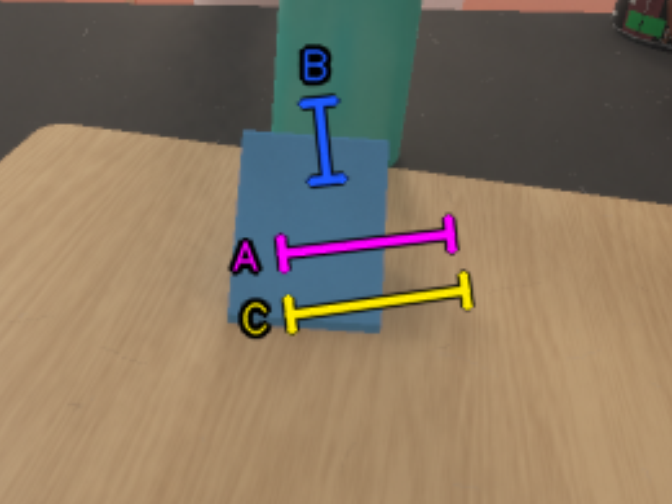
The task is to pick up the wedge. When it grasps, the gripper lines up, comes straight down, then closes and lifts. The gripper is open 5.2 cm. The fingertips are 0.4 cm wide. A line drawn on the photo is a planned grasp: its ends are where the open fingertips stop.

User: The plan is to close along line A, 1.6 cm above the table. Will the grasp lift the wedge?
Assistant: No
